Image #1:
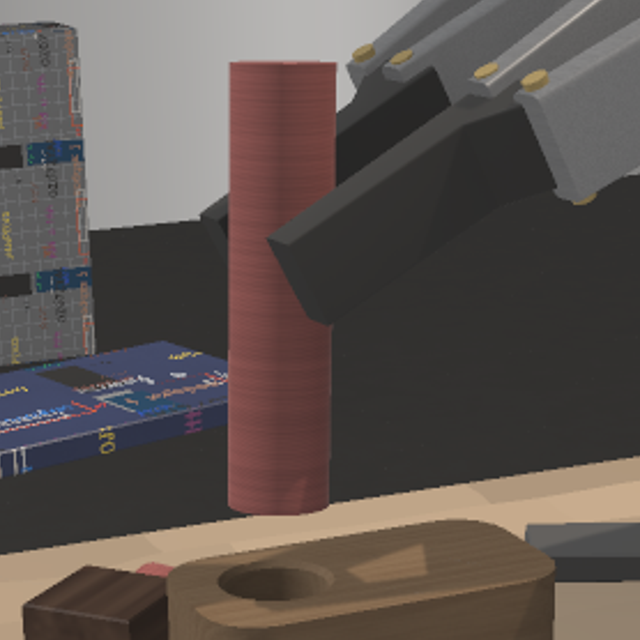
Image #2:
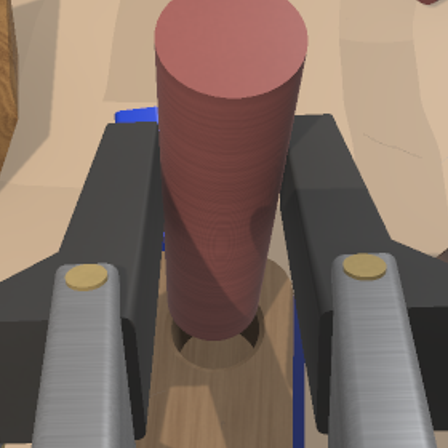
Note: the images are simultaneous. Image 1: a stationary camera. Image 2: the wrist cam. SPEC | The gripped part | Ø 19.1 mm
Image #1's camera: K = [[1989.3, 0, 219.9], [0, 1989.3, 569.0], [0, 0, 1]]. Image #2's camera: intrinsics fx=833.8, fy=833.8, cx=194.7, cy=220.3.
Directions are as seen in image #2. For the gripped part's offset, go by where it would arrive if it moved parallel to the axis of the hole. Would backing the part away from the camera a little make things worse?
No
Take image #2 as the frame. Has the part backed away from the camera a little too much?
No
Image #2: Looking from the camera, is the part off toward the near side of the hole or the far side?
Near side
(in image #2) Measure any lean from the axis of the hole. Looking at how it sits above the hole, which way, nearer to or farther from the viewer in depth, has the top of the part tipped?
Toward the viewer
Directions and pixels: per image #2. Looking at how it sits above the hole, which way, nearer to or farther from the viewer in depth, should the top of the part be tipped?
Away from the viewer
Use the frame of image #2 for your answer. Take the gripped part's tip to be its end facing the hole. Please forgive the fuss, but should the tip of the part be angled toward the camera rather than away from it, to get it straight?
Yes
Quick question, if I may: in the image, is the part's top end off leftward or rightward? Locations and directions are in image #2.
It is off 3° rightward.
